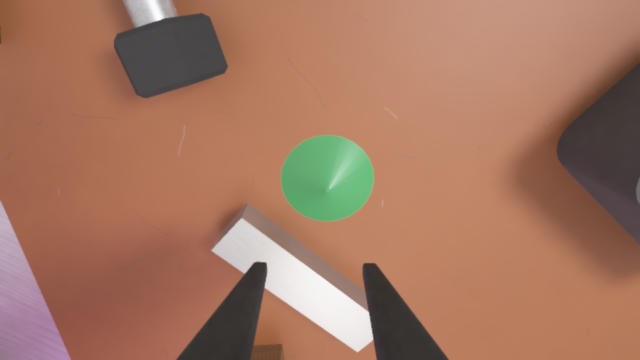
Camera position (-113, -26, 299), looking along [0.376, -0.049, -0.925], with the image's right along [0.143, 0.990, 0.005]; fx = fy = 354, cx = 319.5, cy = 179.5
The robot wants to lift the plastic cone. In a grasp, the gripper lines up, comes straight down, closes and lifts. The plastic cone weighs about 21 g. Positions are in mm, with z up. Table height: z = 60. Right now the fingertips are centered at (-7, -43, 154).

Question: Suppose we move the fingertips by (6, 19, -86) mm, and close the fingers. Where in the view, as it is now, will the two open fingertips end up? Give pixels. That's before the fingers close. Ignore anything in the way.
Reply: (311, 199) and (376, 200)

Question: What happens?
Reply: A finger hits the plastic cone on the way in.

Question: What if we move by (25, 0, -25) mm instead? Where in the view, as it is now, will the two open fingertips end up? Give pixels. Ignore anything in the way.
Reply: (281, 276) and (361, 277)

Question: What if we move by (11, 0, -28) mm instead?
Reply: (277, 254) and (358, 255)

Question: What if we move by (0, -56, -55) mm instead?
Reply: (193, 226) and (266, 226)

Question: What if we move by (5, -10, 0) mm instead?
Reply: (250, 278) and (344, 279)

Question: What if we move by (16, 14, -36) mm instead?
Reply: (303, 249) and (380, 250)

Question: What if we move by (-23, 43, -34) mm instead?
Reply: (344, 186) and (428, 187)

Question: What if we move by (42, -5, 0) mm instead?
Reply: (273, 332) and (360, 333)

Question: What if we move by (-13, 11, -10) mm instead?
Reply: (285, 231) and (378, 232)
